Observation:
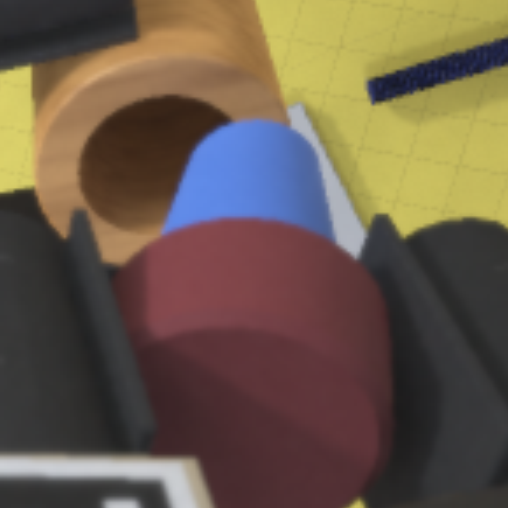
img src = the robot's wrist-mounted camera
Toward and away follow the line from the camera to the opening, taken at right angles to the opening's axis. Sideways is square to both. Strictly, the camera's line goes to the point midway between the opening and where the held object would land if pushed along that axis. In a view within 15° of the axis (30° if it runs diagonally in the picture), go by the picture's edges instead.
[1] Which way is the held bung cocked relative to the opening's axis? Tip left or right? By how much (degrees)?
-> Right, 9°

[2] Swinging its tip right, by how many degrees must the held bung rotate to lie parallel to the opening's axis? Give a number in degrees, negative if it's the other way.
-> -9

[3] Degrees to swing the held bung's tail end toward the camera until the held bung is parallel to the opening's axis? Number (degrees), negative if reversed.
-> -4

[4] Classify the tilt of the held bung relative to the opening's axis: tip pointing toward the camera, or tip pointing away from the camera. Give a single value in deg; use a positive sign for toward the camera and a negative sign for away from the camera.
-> -4
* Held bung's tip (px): [252, 176]
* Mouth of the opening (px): [161, 167]
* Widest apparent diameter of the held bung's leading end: 134 px
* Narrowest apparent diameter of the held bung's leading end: 109 px
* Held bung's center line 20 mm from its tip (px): [242, 285]
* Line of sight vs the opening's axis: 31°
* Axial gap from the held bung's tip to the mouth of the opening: 4.7 mm
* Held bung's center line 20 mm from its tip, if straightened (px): [280, 292]
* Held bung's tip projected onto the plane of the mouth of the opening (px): [247, 152]
